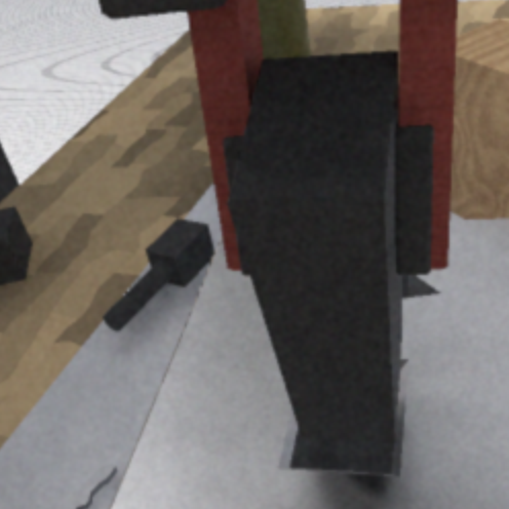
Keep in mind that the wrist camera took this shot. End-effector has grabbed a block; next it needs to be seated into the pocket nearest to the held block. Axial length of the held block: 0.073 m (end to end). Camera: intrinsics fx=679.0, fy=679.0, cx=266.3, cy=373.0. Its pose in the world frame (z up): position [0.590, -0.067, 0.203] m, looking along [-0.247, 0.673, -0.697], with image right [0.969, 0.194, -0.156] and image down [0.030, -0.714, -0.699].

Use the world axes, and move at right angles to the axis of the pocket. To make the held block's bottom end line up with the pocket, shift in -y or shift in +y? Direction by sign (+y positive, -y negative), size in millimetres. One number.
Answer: +0.4
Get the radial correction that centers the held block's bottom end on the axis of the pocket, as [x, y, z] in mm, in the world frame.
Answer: [-2.4, 0.4, 0.0]
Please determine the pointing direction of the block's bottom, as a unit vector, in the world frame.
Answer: [-0.02, 0.24, -0.97]
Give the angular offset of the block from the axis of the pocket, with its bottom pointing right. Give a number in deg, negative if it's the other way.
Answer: +1
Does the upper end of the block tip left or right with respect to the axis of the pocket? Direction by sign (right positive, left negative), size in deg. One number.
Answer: -1
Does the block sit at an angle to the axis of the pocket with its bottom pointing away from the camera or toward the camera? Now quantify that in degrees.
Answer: 14° away
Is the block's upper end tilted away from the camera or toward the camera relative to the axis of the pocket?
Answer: toward
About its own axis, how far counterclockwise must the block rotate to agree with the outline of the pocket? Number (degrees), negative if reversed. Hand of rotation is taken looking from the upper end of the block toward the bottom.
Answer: 0
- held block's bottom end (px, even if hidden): (353,382)
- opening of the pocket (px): (347,411)
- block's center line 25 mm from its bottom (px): (344,320)
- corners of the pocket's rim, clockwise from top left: (309,362), (400,364), (391,468), (288,462)
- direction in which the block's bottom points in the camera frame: [0.18, 0.50, 0.85]
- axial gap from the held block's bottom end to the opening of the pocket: 10.4 mm
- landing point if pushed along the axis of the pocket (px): (356,412)
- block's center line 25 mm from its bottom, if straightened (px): (345,297)
